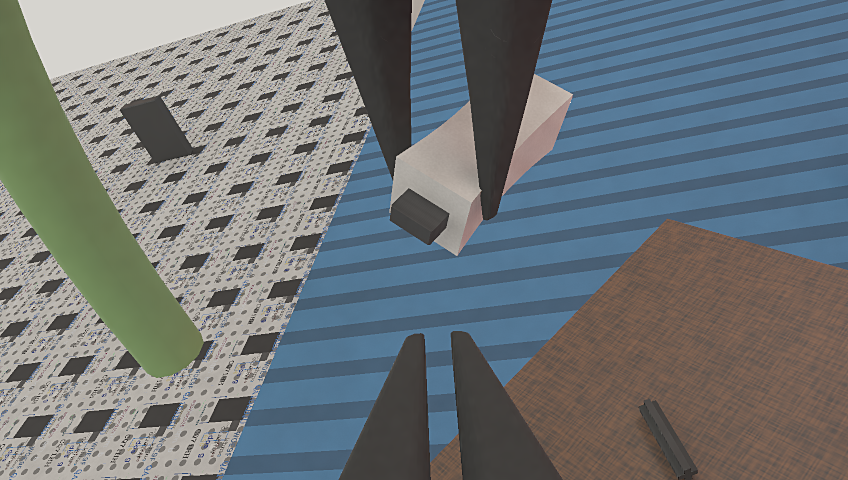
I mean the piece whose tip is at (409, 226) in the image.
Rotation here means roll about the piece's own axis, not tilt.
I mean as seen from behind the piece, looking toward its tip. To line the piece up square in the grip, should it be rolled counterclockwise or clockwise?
Clockwise

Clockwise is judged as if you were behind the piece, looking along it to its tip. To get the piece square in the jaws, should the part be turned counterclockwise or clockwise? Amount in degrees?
Clockwise, 27 degrees

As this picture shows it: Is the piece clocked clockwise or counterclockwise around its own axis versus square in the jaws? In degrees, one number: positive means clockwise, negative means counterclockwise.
27

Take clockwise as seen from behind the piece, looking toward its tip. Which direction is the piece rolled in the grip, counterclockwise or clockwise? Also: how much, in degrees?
Counterclockwise, 27 degrees
